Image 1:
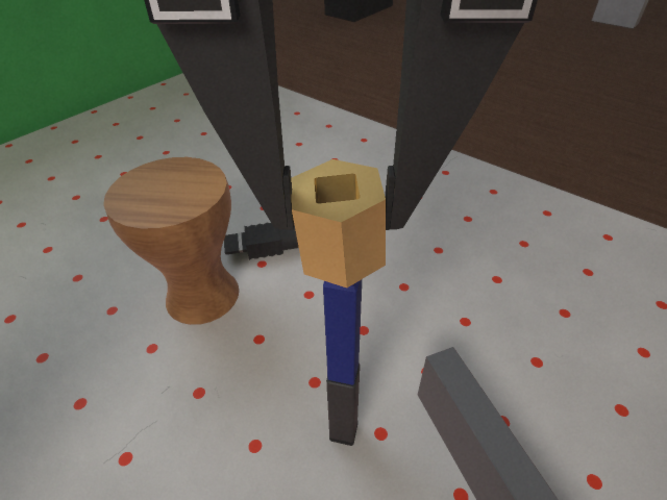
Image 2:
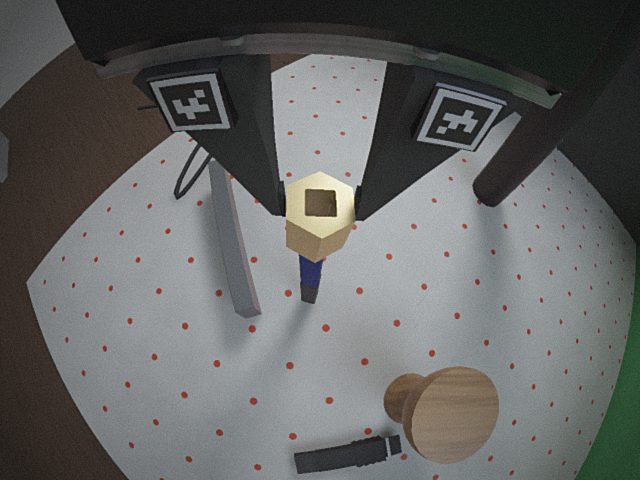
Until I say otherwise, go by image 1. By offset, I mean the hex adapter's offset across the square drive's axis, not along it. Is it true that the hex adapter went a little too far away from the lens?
No
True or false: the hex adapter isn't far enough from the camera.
True
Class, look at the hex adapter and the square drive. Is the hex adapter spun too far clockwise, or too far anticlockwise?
anticlockwise
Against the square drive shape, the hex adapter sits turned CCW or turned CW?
CCW
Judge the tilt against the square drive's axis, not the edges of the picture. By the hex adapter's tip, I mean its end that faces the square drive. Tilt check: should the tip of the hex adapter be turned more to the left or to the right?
left
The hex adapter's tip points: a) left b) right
b
